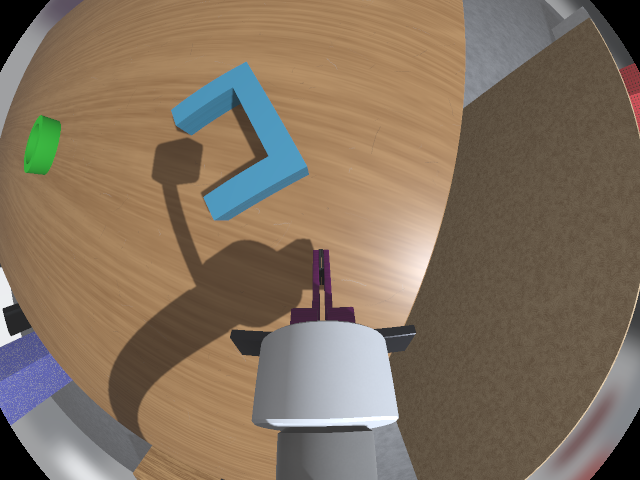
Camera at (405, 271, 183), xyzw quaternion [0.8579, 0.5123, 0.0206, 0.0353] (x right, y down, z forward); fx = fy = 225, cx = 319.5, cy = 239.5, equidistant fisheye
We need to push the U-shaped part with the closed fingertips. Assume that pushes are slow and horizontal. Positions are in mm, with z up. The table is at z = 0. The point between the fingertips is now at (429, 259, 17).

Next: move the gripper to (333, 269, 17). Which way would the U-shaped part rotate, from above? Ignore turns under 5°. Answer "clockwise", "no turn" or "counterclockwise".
counterclockwise

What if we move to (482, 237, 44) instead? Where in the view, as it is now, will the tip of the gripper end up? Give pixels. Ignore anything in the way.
(328, 343)
